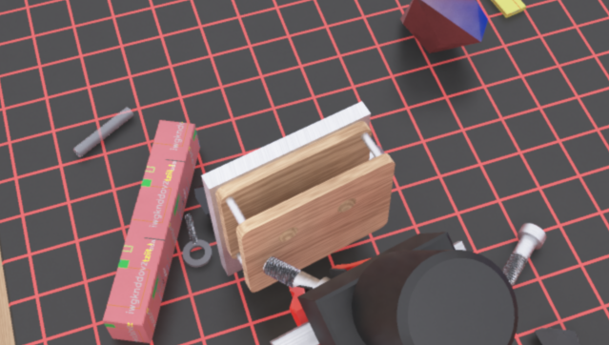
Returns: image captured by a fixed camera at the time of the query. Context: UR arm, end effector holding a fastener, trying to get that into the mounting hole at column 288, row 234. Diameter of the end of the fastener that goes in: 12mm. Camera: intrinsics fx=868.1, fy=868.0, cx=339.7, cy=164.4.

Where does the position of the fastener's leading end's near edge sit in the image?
[265, 261]
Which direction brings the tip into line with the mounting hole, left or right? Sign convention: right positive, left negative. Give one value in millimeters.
19.4
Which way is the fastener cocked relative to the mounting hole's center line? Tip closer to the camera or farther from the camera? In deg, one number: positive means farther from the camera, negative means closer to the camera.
7
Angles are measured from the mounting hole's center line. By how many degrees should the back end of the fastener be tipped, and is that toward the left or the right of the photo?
28°, toward the left.
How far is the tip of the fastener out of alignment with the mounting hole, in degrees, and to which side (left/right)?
28 degrees, left
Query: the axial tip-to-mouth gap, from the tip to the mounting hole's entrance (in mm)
3.9 mm
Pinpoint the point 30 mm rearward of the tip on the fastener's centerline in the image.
[308, 285]
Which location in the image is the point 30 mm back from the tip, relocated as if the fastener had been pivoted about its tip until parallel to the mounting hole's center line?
[292, 304]
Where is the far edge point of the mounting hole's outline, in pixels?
[290, 238]
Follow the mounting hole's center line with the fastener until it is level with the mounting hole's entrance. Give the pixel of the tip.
[265, 259]
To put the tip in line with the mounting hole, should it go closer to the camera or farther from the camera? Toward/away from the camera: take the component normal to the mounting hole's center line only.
Closer
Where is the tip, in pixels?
[268, 264]
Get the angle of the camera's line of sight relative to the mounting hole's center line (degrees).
65 deg
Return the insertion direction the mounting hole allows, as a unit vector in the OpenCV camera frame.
[-0.50, -0.74, 0.45]
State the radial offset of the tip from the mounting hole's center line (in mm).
24.1 mm
